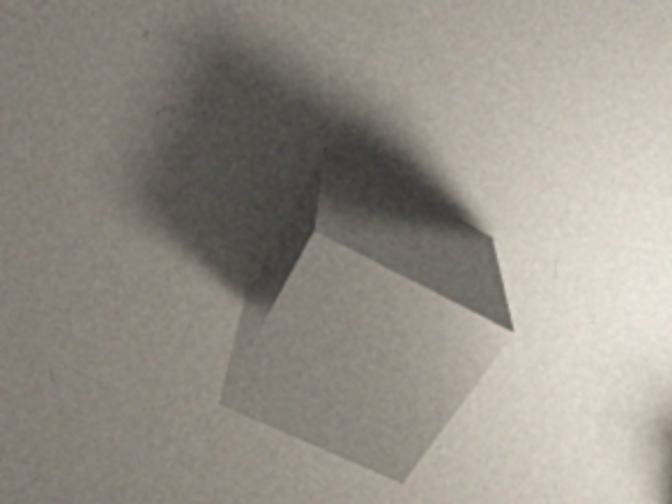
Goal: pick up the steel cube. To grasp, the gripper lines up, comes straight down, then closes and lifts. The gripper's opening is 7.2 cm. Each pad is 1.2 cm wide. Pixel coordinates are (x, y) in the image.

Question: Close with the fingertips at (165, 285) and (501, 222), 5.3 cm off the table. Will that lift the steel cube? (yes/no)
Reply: no
